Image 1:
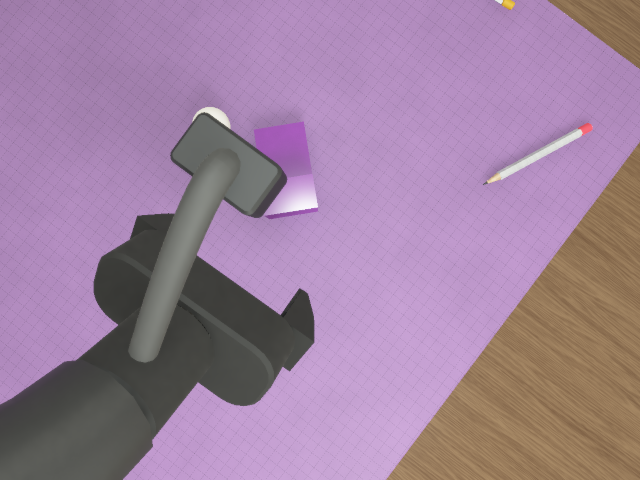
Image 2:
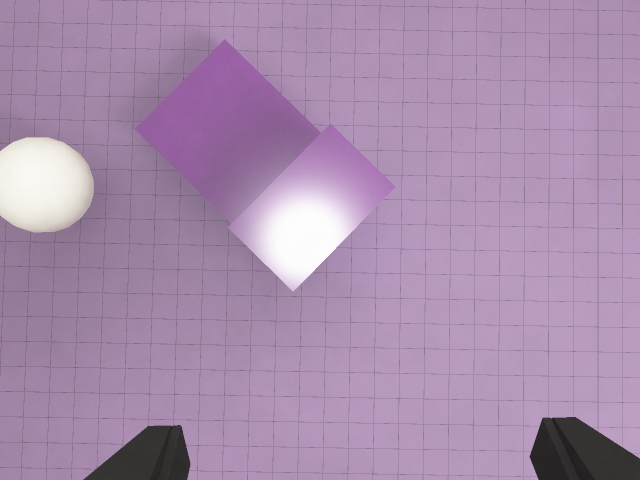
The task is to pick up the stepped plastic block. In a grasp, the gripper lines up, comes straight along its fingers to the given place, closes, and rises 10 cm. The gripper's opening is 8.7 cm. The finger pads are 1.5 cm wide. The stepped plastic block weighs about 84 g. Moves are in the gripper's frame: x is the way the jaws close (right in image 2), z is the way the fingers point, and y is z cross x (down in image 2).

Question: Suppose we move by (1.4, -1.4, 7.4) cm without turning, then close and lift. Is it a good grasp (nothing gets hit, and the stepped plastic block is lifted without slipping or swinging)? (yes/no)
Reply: no

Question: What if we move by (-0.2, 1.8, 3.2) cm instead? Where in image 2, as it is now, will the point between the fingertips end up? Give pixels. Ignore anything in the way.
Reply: (344, 391)

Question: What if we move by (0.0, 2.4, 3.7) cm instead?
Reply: (350, 391)

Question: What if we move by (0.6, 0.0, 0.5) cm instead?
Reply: (381, 422)

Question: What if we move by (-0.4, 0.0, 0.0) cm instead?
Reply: (345, 440)
